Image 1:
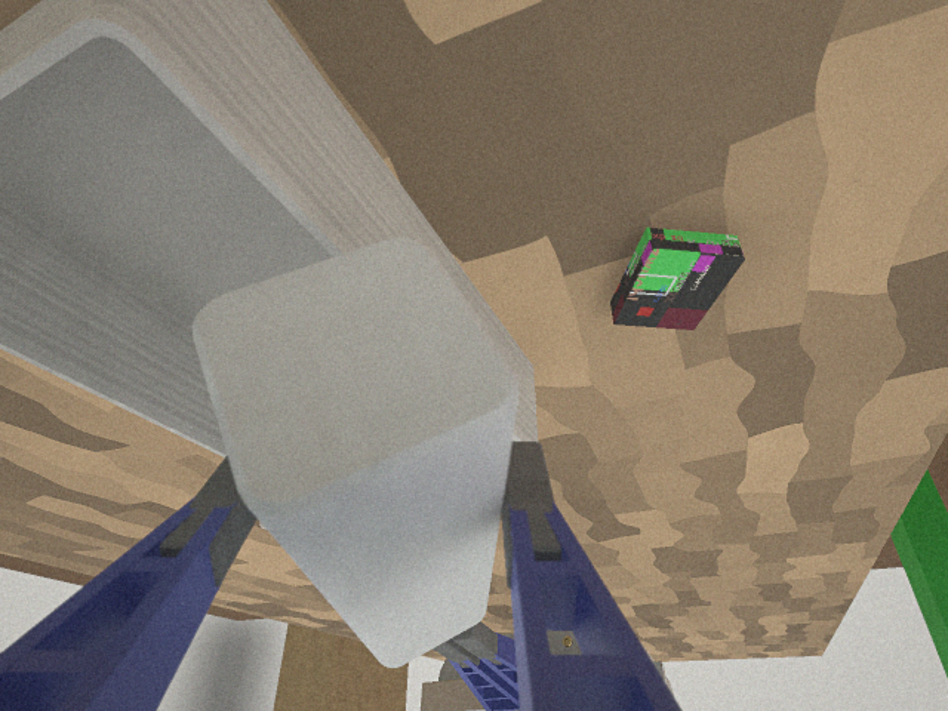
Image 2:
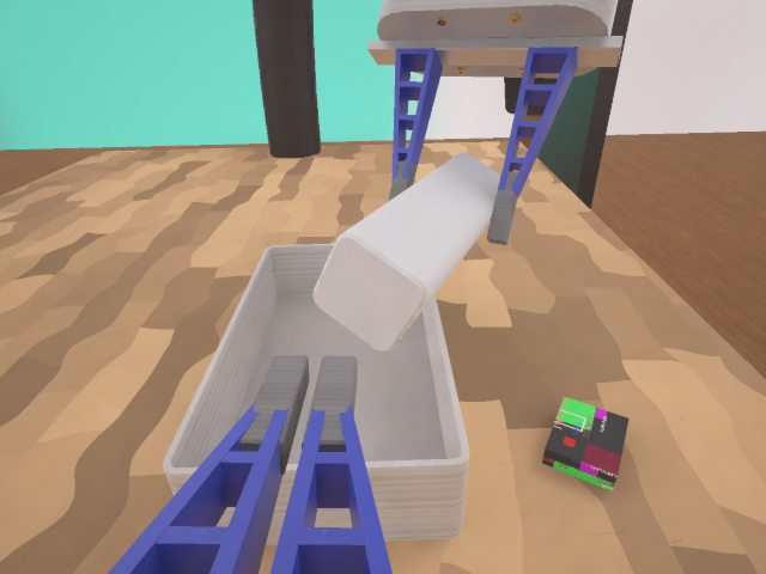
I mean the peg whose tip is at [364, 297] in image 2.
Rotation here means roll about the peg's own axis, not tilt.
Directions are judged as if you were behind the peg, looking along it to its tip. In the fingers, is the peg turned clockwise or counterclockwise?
counterclockwise
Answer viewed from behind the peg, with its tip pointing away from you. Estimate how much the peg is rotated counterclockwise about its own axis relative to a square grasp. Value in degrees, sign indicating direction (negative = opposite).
28
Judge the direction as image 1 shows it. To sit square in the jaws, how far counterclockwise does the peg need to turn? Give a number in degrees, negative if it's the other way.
-28
